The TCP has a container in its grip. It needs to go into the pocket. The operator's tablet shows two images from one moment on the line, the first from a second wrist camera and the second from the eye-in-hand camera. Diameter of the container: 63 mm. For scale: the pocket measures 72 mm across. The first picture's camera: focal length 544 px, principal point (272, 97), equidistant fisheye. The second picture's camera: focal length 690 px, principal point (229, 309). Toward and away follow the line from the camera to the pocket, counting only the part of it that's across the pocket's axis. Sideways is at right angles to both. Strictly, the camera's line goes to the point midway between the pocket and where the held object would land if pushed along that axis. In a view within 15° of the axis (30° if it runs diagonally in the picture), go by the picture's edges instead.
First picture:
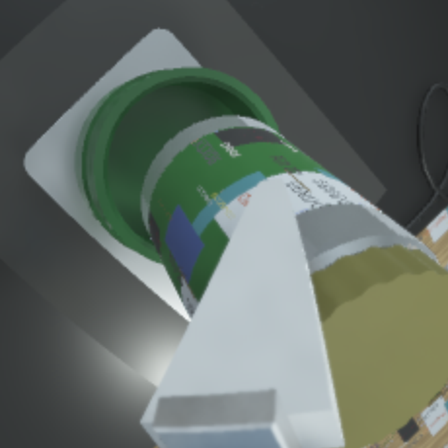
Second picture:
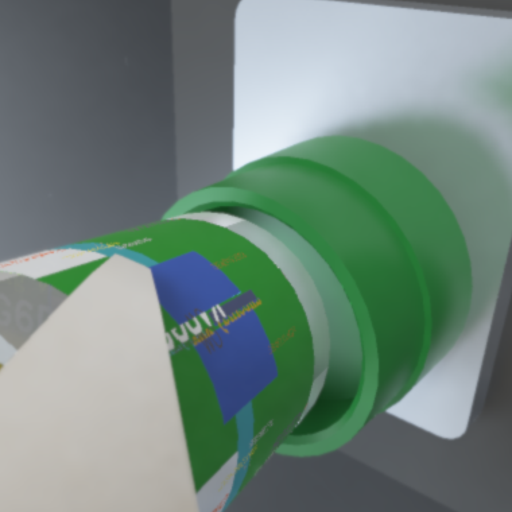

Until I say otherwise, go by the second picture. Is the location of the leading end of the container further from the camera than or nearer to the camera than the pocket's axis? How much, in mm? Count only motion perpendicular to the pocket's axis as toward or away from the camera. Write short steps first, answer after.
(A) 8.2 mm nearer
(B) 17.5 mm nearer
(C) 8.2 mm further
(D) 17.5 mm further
The second picture: leading end at (216, 331), pocket at (248, 329)
The first picture: leading end at (220, 192), pocket at (195, 168)
Let g be the gap along the axis, d the offset away from the second picture's camera, and s the offset downward in the second picture
s ≈ -4.2 mm
In the second picture it looks 7.5 mm out along the axis: 0.74 g + 0.67 d + 0.01 s = 7.5
In the first picture it looks 7.2 mm across the axis (down is positive): -0.98 d + 0.2 s = 7.2
Solving: g = 17.6 mm, d = -8.2 mm
Final answer: A

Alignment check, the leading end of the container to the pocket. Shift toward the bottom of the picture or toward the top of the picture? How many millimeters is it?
down, 4.2 mm

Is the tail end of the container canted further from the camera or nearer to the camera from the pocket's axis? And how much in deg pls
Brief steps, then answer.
If it were straight, the container would be seen about 50° from end-on
It's seen about 31° from end-on
Its tail end leans 50 - 31 = 19° nearer to the camera, so its leading end points further from the camera
Final answer: nearer, 19°
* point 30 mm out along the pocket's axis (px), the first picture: (221, 173)
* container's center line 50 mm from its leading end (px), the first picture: (275, 260)
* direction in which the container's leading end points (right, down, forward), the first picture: [-0.42, -0.27, 0.87]
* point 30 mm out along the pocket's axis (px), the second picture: (176, 376)
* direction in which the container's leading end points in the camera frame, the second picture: [0.42, -0.25, 0.87]
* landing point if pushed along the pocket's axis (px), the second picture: (257, 306)
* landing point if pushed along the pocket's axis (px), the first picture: (205, 188)

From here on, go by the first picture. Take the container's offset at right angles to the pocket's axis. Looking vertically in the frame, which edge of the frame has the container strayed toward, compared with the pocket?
The bottom edge

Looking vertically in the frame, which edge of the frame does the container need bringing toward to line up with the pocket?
The top edge

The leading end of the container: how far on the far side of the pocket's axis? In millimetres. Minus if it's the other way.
6.1

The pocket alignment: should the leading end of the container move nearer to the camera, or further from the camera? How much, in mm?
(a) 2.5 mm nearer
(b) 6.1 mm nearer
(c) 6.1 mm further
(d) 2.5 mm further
b
